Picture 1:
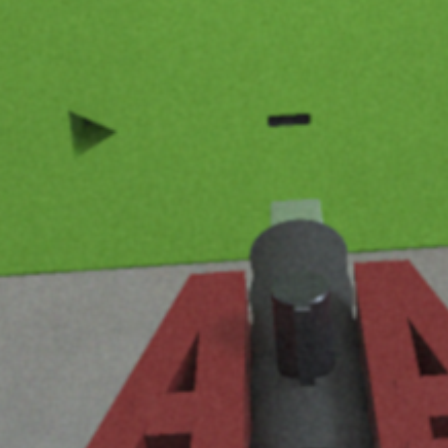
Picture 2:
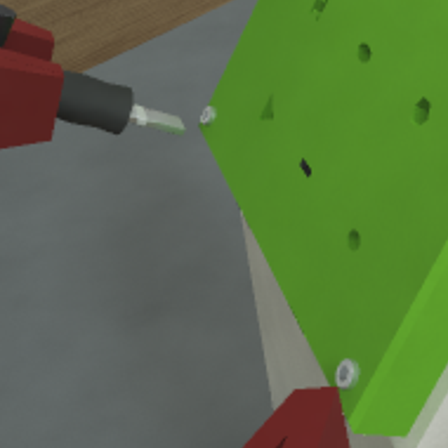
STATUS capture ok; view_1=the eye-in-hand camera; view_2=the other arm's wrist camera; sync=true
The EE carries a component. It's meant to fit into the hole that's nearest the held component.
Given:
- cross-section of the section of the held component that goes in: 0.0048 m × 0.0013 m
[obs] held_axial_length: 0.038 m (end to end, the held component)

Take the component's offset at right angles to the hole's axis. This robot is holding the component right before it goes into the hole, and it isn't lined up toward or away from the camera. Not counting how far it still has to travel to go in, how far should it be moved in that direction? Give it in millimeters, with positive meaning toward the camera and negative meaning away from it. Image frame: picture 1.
-1 mm
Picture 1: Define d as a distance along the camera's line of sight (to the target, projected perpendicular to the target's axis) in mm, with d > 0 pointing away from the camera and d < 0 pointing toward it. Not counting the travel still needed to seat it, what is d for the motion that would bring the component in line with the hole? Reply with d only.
1
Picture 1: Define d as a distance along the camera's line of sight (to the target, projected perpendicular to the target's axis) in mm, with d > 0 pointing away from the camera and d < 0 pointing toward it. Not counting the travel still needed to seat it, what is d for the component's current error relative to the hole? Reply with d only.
-1
